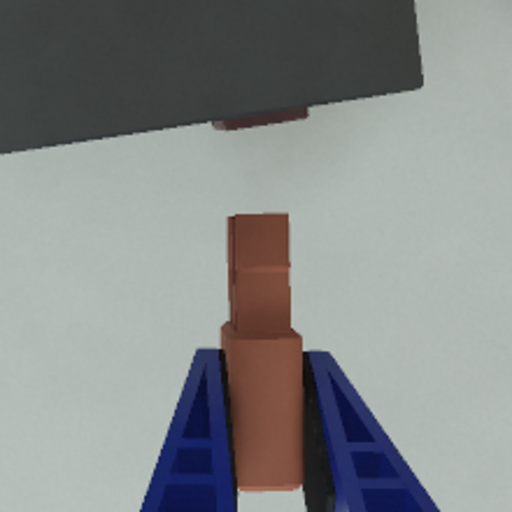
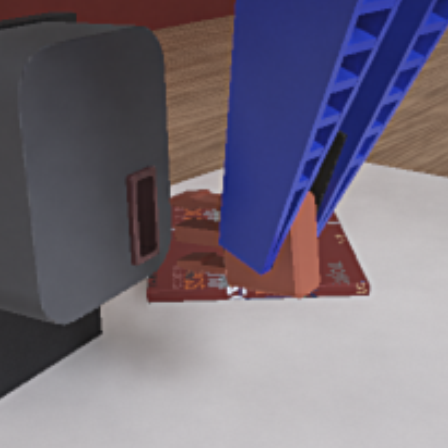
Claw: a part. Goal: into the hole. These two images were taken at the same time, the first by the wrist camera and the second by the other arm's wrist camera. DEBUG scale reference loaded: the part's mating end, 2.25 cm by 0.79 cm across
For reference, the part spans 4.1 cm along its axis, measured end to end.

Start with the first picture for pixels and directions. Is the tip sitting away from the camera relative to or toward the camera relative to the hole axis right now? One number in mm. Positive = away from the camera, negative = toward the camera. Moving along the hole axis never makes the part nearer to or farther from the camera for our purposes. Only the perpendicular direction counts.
+1

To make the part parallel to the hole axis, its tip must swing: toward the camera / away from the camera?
Toward

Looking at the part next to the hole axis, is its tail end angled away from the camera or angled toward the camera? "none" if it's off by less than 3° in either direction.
Toward

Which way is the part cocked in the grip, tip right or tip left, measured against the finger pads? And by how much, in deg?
3° left

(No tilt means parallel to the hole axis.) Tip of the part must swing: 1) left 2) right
1

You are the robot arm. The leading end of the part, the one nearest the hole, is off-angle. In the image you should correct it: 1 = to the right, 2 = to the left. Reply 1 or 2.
2

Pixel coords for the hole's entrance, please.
[258, 124]

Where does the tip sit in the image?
[256, 214]

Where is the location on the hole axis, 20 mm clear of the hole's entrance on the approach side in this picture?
[275, 254]

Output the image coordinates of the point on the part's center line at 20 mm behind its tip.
[258, 342]

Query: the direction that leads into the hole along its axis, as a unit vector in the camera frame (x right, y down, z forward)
[-0.15, -0.97, -0.16]

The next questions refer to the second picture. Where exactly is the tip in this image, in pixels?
[182, 228]

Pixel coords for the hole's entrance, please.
[146, 216]

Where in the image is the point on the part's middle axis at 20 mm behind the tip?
[240, 236]

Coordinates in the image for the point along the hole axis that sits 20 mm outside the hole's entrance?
[206, 227]

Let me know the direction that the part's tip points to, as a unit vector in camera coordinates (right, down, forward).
[-0.77, -0.15, 0.62]

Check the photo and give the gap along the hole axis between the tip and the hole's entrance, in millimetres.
14

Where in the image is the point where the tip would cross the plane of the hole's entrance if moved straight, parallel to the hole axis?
[142, 221]

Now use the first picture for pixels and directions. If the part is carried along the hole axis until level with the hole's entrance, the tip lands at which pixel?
[244, 126]
